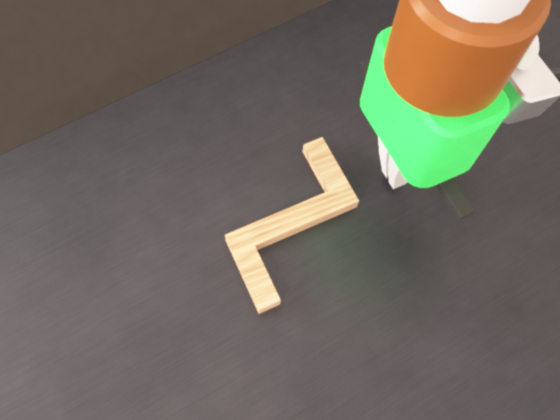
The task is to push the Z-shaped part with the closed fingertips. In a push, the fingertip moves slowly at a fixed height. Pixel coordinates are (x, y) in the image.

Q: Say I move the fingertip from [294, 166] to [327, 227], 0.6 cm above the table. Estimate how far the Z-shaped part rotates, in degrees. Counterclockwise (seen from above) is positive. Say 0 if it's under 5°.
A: -27

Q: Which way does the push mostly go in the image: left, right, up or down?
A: down
